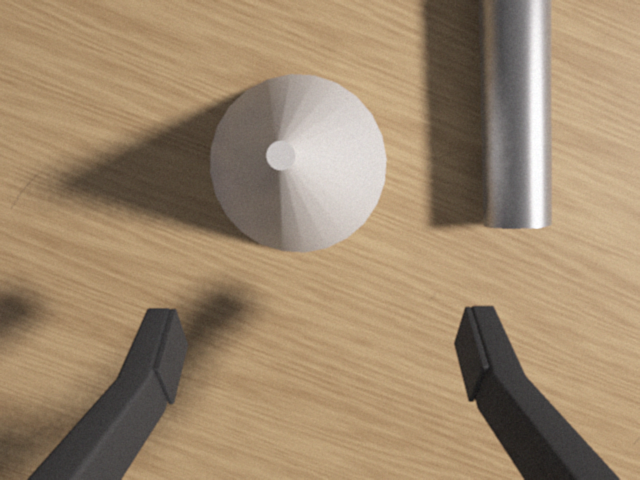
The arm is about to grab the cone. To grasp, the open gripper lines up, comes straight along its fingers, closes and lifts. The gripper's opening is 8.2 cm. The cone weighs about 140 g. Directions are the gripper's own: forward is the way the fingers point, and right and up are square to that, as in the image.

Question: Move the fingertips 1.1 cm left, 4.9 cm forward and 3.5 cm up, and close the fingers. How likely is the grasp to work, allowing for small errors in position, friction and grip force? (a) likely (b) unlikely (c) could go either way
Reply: a

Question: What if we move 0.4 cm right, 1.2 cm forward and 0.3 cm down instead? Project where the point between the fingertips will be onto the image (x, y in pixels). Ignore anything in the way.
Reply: (331, 300)

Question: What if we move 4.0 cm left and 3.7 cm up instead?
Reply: (155, 234)

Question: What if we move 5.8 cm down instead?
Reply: (321, 420)

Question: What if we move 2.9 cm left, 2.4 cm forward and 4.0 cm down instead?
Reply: (247, 339)
